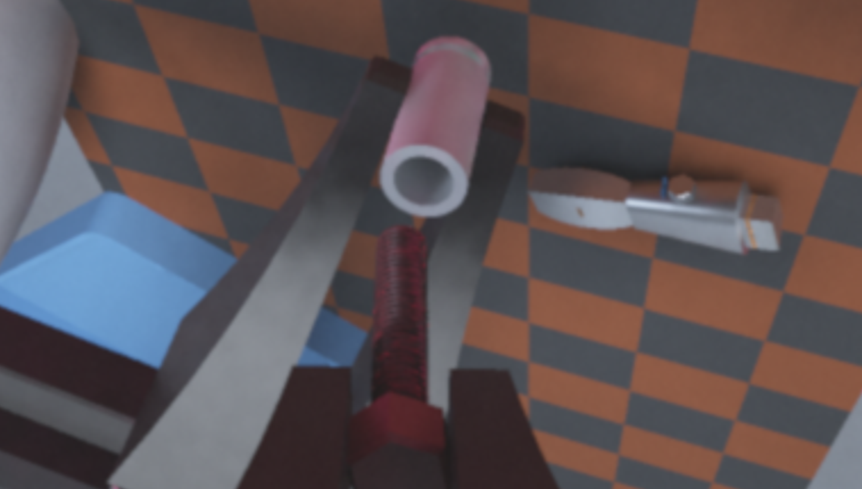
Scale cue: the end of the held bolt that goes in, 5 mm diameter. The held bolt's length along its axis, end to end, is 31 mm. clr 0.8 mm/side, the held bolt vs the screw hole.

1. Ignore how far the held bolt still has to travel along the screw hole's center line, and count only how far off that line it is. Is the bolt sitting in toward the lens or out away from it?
in
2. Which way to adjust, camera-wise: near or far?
Far.
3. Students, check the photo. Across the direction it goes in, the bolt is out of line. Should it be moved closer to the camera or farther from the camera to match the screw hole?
Farther
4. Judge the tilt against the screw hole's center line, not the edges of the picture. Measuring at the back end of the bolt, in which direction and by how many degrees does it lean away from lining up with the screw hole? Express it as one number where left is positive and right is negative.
-8°
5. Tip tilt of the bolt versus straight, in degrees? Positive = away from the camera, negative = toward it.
+6°
